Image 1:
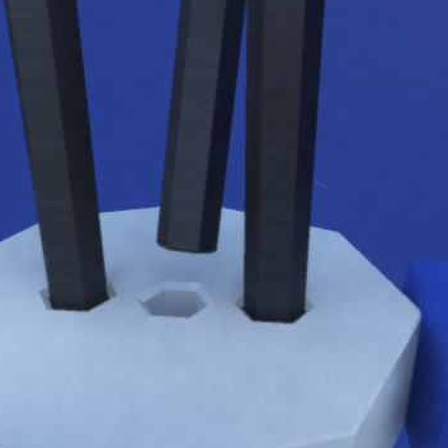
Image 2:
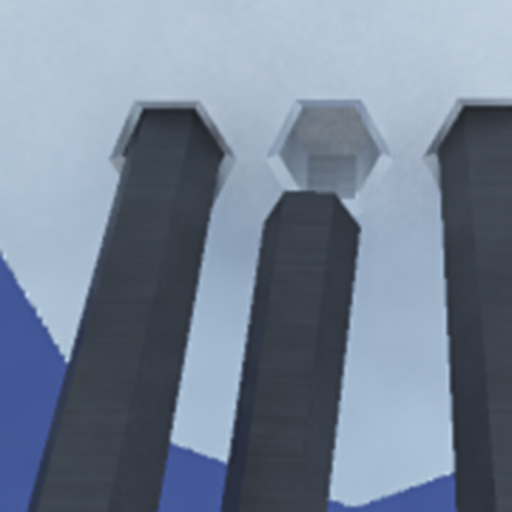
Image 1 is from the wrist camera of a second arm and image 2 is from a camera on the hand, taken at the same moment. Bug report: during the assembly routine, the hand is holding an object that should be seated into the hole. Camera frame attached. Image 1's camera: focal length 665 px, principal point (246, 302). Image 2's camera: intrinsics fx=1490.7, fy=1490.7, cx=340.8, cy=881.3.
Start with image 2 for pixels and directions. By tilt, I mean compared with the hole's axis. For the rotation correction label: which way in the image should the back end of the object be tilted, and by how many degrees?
Right, 3°

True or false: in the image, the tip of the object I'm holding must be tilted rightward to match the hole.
False

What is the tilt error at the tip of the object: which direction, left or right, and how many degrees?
Right, 3°

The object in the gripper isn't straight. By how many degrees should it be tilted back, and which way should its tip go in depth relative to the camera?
21°, tip away from the camera

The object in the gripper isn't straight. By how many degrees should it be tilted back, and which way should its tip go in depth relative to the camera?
21°, tip away from the camera

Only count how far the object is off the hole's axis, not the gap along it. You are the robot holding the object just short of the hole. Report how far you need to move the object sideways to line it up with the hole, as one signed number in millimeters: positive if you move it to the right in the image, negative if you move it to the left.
+0.9 mm

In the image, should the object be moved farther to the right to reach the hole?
Yes

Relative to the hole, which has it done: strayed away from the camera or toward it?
away

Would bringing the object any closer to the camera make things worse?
No
